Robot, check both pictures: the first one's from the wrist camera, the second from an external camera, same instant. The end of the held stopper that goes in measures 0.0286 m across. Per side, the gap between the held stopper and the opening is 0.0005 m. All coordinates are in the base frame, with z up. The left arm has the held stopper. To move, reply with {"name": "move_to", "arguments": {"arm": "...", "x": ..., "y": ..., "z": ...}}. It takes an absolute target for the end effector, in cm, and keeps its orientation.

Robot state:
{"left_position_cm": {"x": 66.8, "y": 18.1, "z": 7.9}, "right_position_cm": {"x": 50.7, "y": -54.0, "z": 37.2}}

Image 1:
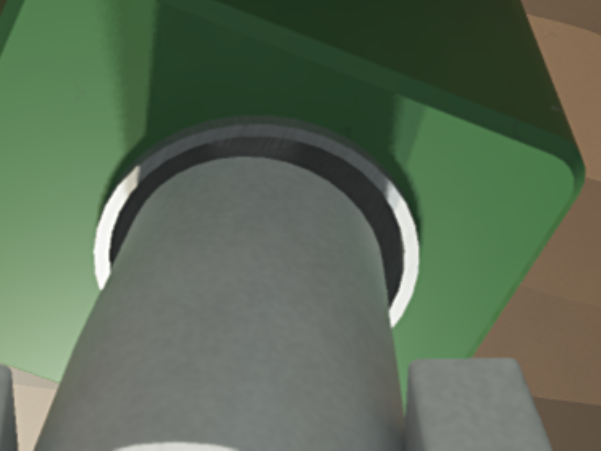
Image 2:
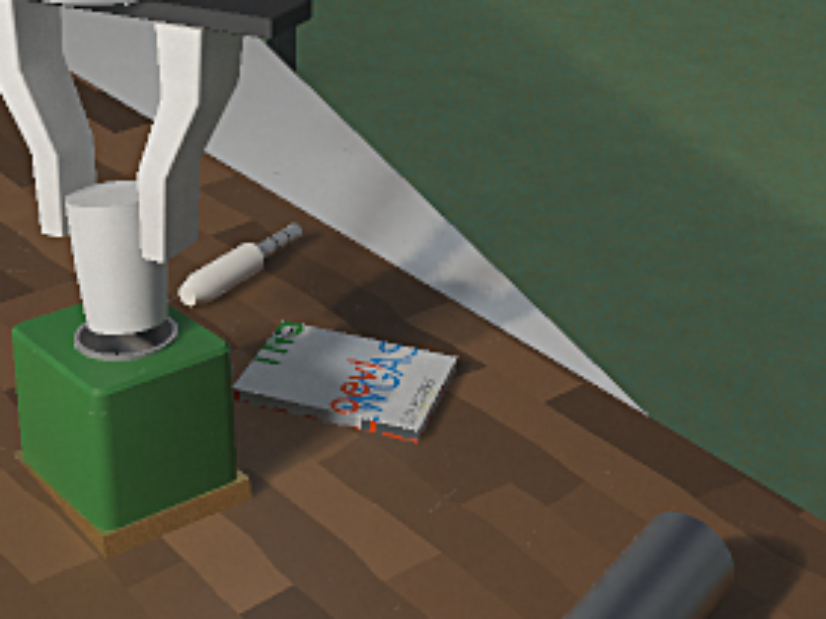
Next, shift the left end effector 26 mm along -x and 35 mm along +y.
{"name": "move_to", "arguments": {"arm": "left", "x": 64.2, "y": 21.6, "z": 7.9}}
